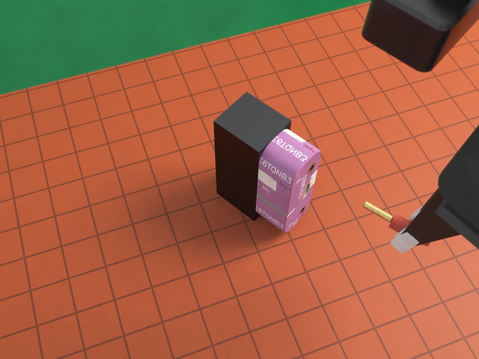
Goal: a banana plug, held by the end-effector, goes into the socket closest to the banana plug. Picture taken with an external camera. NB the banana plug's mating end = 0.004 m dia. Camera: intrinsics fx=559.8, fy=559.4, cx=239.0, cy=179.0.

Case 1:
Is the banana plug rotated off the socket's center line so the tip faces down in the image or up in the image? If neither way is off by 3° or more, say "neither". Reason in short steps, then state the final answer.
Tip at (363, 203)
20 mm back along its center line: (395, 221)
If it were straight, that would be at (394, 224)
The difference has a component of 2.7 px up in the image
At about 1.81 px/mm, that's 2.7 / 1.81 = 1.5 mm
Its rear end leans asin(1.5 / 20) = 4° that way, so its tip points down in the image
So: down
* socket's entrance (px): (311, 168)
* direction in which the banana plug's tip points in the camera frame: [-0.82, -0.49, 0.30]
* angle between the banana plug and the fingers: 77°
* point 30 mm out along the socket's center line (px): (352, 196)
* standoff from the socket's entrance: 38.8 mm
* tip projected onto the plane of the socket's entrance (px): (308, 166)
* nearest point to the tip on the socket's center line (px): (365, 204)
